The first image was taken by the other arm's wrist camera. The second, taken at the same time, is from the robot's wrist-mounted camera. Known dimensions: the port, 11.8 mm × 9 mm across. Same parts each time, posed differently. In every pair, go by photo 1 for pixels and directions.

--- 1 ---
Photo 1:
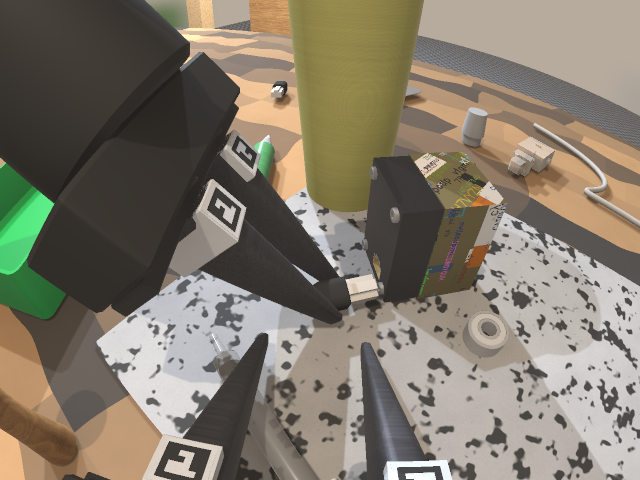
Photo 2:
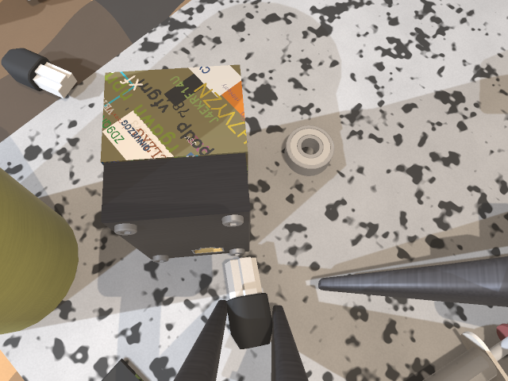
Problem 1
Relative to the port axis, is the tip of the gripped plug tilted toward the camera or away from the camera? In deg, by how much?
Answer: away, 3°
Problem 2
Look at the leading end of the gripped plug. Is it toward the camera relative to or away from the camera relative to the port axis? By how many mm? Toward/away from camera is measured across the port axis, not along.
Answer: toward, 8 mm
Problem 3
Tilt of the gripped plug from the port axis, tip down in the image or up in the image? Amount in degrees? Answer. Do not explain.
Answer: up, 4°
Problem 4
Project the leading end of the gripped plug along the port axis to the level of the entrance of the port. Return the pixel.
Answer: (383, 285)
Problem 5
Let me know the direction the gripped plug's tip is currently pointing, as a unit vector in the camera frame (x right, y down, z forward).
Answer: [0.97, -0.18, 0.18]

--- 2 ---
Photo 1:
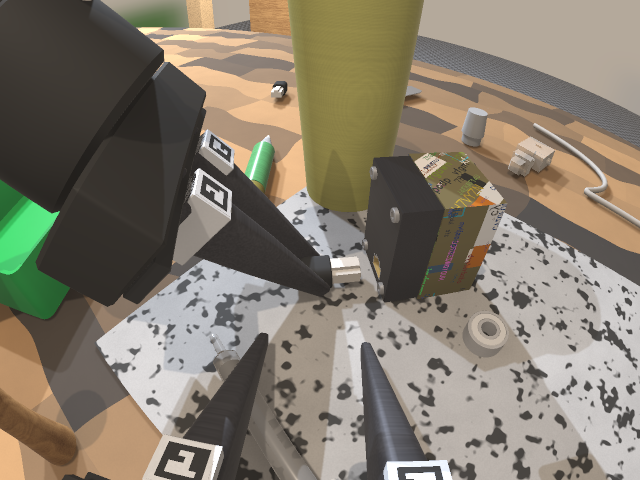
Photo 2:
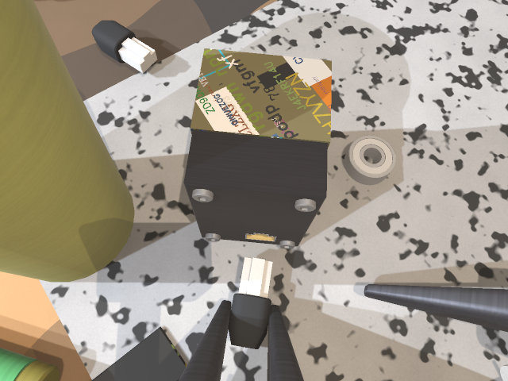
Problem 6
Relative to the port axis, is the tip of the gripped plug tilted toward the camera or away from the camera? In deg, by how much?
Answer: toward, 4°
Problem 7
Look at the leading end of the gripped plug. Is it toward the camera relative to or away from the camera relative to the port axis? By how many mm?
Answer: 0 mm
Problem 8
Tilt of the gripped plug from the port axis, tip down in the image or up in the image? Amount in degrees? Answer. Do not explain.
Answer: down, 2°
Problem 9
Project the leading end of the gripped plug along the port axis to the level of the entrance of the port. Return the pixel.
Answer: (376, 266)
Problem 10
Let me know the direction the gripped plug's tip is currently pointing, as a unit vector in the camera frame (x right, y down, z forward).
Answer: [1.00, -0.09, 0.05]

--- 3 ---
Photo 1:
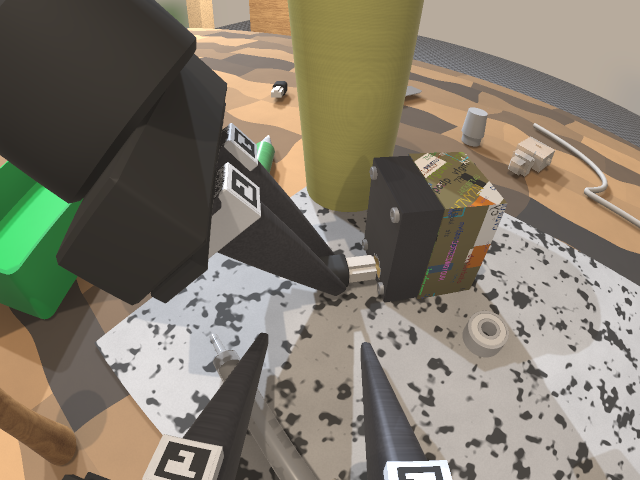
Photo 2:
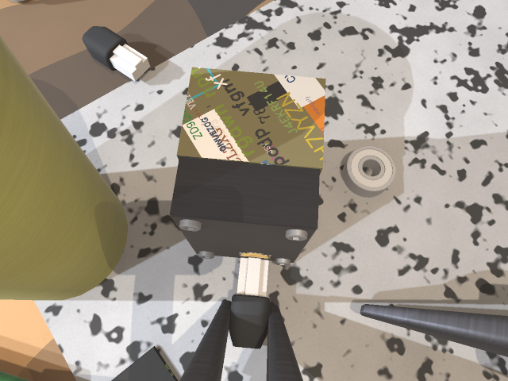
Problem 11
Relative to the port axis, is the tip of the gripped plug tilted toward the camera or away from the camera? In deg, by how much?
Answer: 0°
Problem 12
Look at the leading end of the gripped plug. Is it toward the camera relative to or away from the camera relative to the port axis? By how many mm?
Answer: 0 mm
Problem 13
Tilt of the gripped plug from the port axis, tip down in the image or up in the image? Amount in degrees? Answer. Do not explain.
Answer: 0°
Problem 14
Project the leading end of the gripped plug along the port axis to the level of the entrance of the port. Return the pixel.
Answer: (376, 266)
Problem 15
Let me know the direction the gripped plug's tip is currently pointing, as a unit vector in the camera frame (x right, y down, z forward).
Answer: [0.99, -0.11, 0.12]
